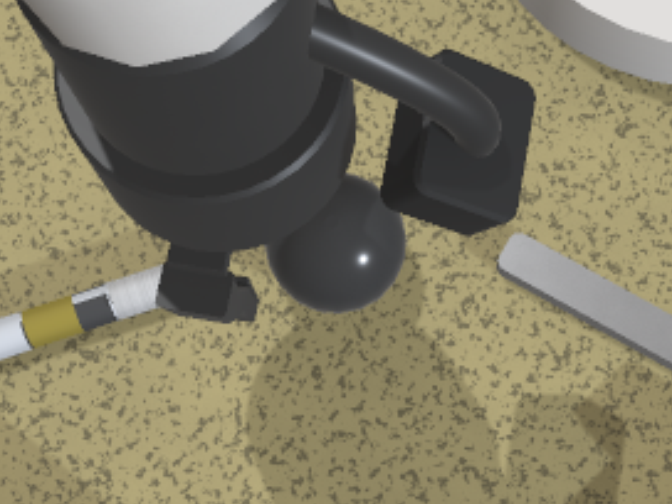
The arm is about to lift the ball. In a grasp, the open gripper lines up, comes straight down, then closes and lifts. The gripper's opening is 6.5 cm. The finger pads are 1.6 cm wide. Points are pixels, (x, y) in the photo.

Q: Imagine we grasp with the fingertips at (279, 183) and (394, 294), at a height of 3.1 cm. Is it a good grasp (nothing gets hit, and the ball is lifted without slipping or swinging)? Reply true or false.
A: true
